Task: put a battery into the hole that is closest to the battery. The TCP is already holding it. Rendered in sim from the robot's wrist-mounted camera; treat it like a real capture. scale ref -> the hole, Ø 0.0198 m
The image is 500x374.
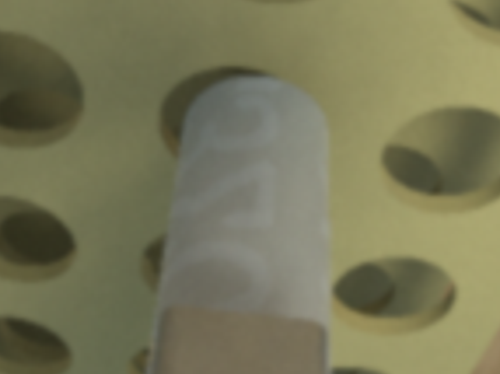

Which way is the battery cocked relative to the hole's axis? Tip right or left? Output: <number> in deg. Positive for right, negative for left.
0
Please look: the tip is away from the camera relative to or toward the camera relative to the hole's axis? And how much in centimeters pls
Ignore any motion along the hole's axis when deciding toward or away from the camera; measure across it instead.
toward, 0.1 cm
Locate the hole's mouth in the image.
[234, 127]
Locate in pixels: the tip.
[256, 131]
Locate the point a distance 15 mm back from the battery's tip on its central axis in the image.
[250, 216]
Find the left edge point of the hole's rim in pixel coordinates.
[158, 121]
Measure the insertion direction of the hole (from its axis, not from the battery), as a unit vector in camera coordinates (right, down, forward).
[0.06, -0.69, 0.72]
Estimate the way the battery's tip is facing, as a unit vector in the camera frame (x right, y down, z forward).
[0.06, -0.69, 0.73]
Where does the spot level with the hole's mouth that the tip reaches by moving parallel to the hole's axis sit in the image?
[256, 124]
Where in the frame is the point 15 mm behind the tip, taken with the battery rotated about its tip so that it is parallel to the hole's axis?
[250, 217]
